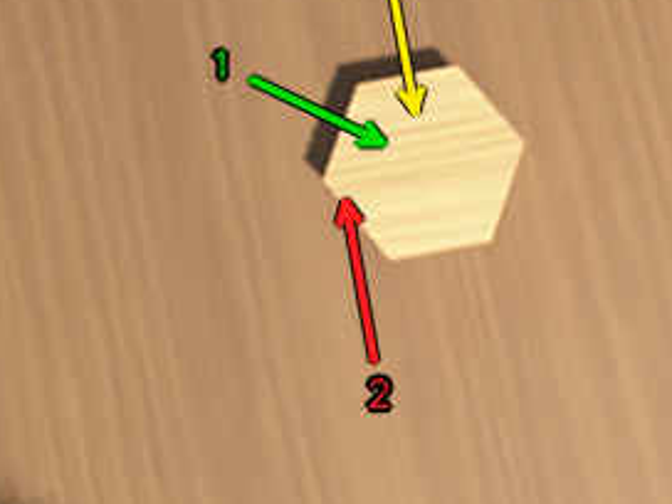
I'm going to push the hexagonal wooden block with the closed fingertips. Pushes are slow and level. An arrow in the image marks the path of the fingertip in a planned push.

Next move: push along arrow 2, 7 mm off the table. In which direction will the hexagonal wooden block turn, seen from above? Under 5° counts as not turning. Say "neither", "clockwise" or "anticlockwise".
clockwise
